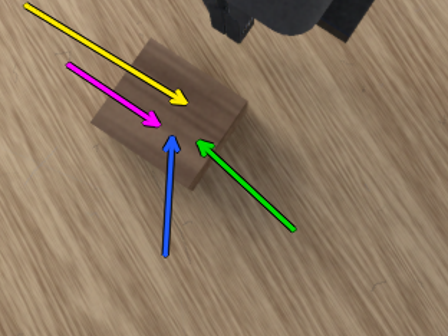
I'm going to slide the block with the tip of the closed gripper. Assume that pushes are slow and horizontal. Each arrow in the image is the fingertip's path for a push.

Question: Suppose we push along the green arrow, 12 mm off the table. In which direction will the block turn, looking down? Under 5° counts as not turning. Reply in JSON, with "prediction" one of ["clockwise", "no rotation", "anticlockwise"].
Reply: {"prediction": "no rotation"}
